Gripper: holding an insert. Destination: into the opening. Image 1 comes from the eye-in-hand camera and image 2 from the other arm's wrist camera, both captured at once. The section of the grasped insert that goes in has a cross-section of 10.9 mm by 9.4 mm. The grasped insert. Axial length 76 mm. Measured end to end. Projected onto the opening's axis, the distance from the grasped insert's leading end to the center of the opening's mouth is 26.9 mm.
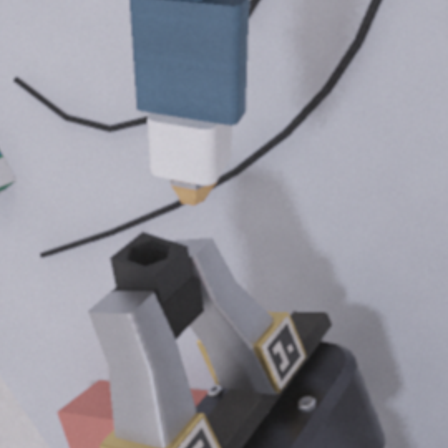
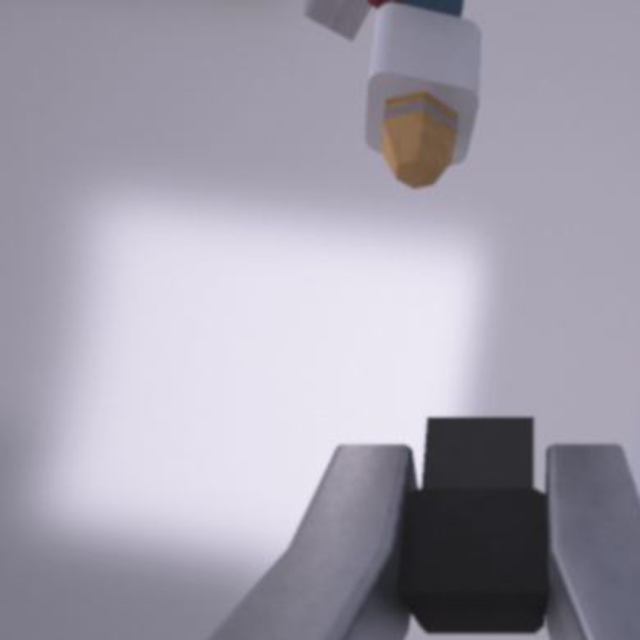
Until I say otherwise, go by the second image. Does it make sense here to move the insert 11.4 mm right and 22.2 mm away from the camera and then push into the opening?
No. Tilt the insert's back end 6° away from the camera, pivoting on its leading end. Twist it 14° clockwise, as seen from its back end. Then make that move, and push it straight in.
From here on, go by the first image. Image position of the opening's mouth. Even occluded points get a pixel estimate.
[148, 251]
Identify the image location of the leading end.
[192, 198]
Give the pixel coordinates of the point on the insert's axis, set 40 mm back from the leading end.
[189, 19]
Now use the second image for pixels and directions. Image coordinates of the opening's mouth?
[483, 443]
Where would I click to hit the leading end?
[415, 175]
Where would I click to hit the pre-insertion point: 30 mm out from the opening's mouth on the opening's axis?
[489, 275]
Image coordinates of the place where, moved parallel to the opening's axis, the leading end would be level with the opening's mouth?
[396, 348]
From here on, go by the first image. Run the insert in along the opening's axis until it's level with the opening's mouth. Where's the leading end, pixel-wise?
[204, 296]
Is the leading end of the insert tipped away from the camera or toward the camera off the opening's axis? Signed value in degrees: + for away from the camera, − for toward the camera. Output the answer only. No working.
4
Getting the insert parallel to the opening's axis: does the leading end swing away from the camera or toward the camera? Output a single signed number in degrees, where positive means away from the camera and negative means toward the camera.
-4
